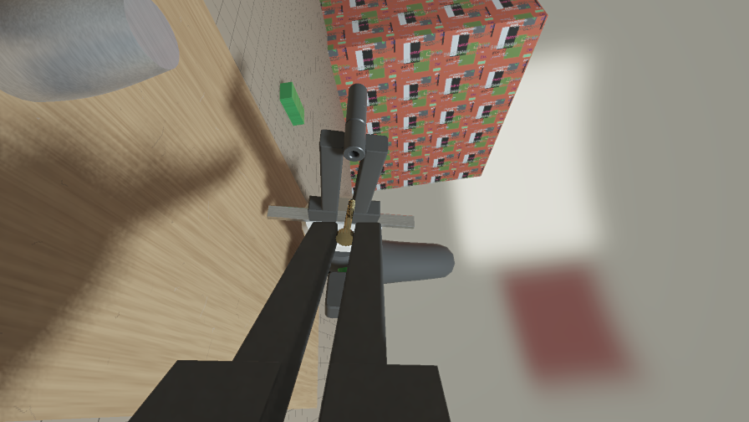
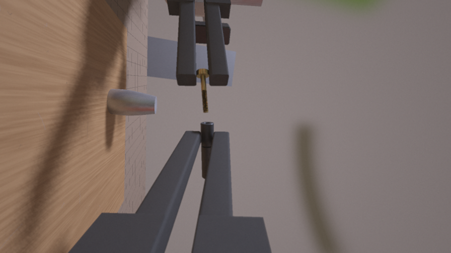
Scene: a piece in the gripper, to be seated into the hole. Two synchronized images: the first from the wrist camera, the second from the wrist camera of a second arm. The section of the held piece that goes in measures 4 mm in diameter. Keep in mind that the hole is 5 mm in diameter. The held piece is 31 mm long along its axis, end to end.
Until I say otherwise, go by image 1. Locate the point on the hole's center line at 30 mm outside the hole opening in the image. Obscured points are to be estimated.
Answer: [350, 203]
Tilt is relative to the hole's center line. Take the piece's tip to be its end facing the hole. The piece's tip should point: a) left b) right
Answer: a
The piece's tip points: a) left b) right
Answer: b
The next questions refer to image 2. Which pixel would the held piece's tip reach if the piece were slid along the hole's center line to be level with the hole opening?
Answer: [206, 130]
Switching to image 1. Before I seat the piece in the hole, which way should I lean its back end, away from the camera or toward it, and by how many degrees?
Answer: Away from the camera, by 19 degrees.
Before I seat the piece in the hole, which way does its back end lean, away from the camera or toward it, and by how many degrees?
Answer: Toward the camera, by 19 degrees.
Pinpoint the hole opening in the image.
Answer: [353, 154]
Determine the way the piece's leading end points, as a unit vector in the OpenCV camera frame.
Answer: [0.07, -0.64, 0.77]
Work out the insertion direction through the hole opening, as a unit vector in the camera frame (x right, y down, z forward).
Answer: [0.02, -0.86, 0.51]
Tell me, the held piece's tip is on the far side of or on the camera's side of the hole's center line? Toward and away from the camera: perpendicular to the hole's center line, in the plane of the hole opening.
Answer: Far side
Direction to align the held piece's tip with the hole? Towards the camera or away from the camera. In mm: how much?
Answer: 25.9 mm towards
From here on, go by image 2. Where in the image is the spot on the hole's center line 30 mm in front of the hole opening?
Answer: [206, 88]
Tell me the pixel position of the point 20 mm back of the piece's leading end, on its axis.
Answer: [203, 85]
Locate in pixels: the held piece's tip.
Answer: [205, 112]
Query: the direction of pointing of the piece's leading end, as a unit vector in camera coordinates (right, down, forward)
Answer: [0.09, 0.99, -0.11]
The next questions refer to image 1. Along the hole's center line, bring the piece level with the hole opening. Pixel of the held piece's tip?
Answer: [353, 183]
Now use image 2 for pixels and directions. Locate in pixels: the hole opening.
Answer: [207, 122]
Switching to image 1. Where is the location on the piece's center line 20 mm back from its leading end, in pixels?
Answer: [347, 225]
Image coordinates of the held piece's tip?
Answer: [352, 201]
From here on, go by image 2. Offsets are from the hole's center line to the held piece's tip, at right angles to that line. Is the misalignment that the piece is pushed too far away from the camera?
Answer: No
